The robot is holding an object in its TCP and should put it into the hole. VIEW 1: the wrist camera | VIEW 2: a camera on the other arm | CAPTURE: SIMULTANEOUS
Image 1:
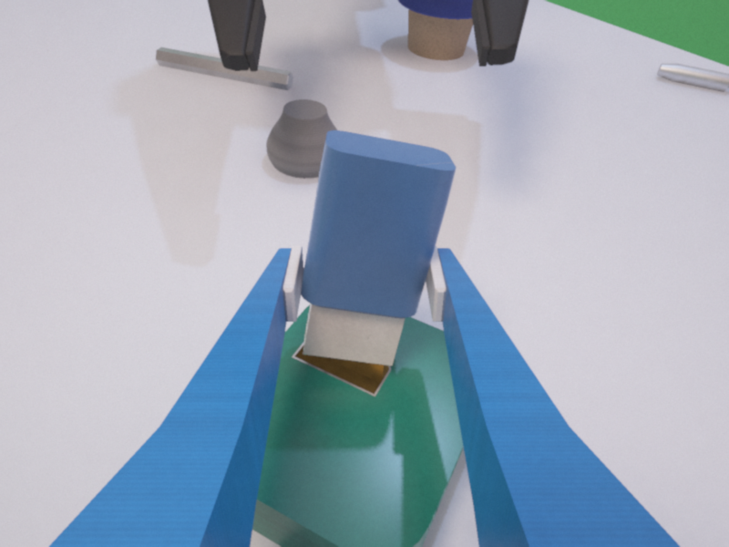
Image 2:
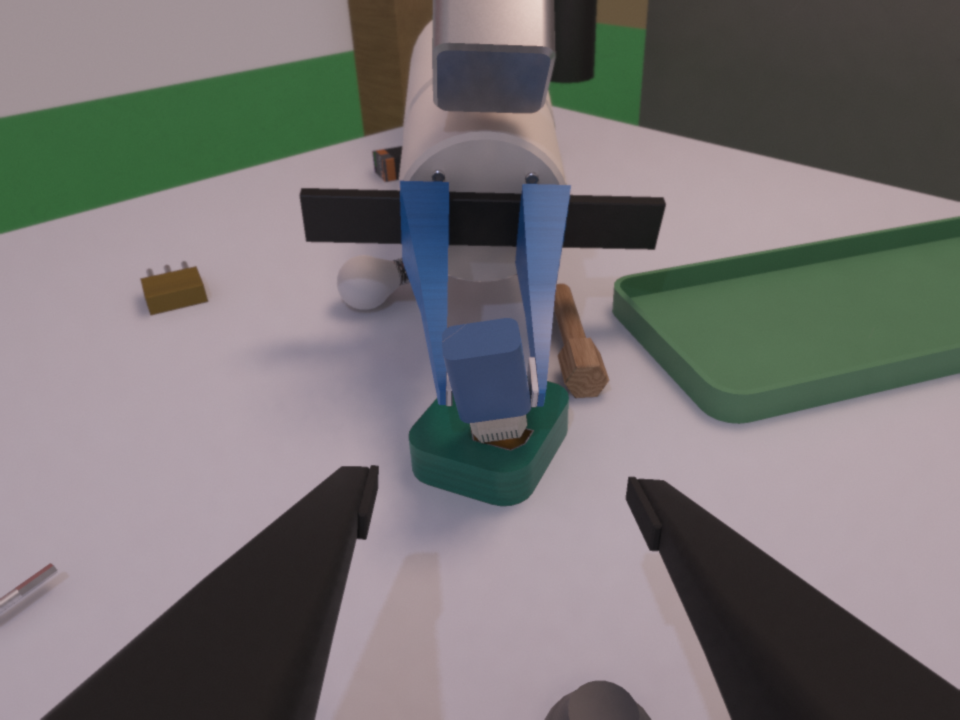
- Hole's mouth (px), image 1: (346, 355)
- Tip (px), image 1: (347, 344)
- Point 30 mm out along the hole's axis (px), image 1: (357, 236)
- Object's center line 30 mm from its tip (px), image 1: (379, 201)
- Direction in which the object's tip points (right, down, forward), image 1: [-0.19, 0.86, 0.46]
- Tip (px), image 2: (499, 426)
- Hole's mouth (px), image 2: (499, 434)
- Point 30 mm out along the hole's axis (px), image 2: (496, 351)
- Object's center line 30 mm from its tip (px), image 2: (485, 361)
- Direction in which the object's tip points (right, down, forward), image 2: [0.15, 0.67, 0.73]
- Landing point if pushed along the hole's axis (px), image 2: (499, 434)
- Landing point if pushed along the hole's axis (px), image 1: (346, 354)
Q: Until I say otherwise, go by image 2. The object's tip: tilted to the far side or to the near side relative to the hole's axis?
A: Far side
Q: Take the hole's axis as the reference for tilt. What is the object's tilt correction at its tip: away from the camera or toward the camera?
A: The tip needs 14° toward the camera.
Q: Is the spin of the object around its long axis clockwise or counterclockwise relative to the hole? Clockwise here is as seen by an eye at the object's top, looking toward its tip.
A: Counterclockwise
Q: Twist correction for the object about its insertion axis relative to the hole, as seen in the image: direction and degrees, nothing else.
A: clockwise 27°
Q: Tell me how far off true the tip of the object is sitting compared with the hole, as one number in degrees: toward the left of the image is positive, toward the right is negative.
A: -6°
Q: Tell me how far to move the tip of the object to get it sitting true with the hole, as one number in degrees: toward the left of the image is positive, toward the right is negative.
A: 6°
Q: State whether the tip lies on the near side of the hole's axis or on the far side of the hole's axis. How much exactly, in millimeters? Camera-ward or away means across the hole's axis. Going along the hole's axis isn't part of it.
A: Near side, 0.2 mm
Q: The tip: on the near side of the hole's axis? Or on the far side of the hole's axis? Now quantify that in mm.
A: Near side, 0.2 mm
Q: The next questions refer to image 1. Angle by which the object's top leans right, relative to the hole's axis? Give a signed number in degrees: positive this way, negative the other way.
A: 6
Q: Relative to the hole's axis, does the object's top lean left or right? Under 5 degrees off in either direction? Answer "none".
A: Right
